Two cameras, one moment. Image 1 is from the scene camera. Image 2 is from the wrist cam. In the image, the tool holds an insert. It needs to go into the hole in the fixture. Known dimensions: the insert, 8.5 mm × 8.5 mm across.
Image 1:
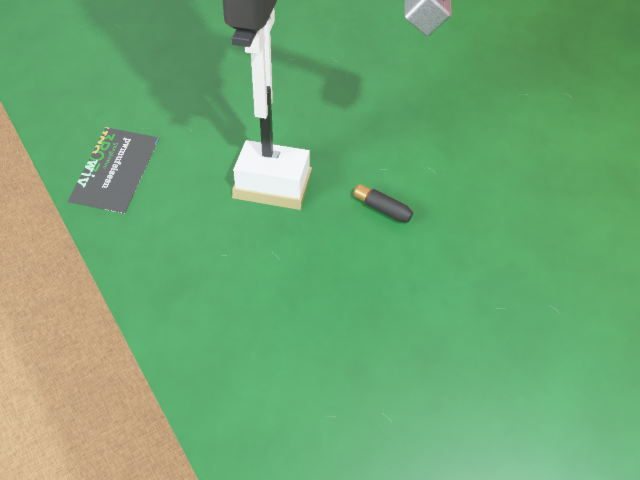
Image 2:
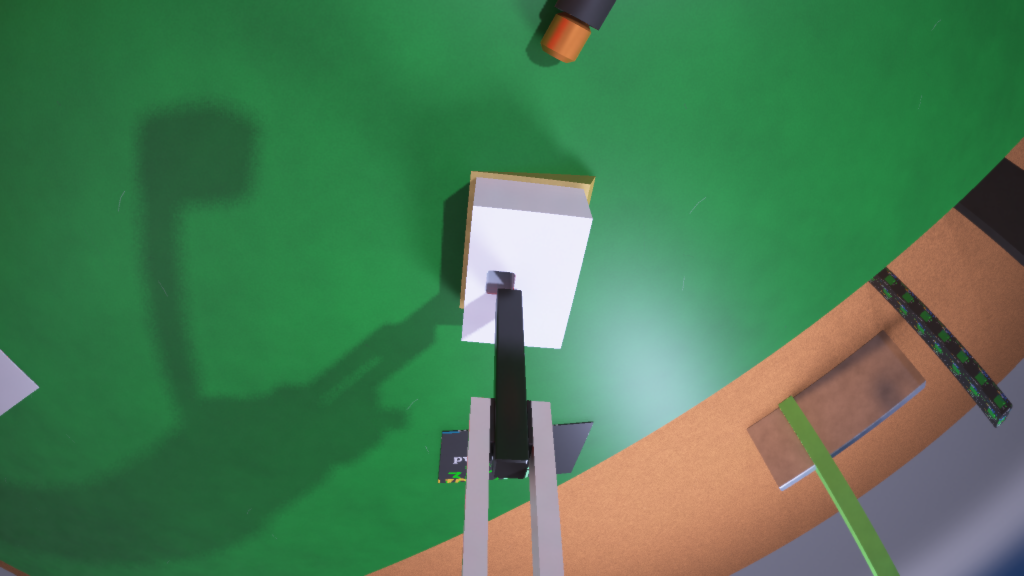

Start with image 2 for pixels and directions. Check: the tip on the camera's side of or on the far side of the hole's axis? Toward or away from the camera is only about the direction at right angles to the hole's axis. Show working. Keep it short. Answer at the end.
Image 2: tip at (508, 298), hole at (499, 283)
Image 1: tip at (267, 154), hole at (274, 154)
Let g be the gap along the axis, d the offset away from image 2's camera, and s the offset to the right in image 2
s ≈ 3.0 mm
In image 2 it looks 5.1 mm out along the axis: 0.59 g + 0.8 d - 0.01 s = 5.1
In image 1 it looks -5.4 mm across the axis (right is positive): -0.99 d - 0.17 s = -5.4
Solving: g = 2.0 mm, d = 4.9 mm
Final answer: far side
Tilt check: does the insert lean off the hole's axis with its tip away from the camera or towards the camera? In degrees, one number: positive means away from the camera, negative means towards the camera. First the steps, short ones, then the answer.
If it were straight, the insert would be seen about 38° from end-on
It's seen about 38° from end-on
Its back end leans 38 - 38 = 0°
Final answer: 0
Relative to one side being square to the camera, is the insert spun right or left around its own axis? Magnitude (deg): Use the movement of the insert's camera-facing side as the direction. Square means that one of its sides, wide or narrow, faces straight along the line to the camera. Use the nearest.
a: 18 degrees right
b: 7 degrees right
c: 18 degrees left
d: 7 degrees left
b
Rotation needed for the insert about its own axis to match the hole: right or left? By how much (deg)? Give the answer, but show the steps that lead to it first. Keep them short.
Across its tip, its midline runs from (497, 297) to (519, 298)
Matched to the hole, that would run from (497, 297) to (519, 299)
So it's rolled about 0°
Final answer: 0 degrees
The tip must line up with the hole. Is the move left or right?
left
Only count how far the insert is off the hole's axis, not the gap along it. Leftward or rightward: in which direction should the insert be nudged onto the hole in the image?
Leftward
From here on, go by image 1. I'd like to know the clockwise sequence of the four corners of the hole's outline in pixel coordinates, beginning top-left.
(270, 149), (280, 151), (278, 158), (267, 156)
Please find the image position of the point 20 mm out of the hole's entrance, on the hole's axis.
(273, 136)
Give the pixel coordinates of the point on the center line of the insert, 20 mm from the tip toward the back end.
(266, 136)
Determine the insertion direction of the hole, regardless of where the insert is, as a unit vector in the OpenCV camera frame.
[-0.02, 0.63, 0.77]
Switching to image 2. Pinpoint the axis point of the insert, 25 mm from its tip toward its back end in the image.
(509, 348)
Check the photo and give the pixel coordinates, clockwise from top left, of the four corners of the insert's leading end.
(498, 288), (520, 290), (518, 307), (496, 305)
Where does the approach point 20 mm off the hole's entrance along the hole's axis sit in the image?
(499, 321)
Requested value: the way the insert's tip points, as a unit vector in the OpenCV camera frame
[-0.01, -0.60, 0.80]
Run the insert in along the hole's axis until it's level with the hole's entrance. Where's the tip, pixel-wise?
(508, 294)
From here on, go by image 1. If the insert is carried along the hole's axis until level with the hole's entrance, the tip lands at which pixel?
(267, 155)
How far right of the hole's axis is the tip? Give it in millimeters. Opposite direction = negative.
-5.4
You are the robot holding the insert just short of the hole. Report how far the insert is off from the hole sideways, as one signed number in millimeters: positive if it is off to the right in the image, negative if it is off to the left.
-5.4 mm
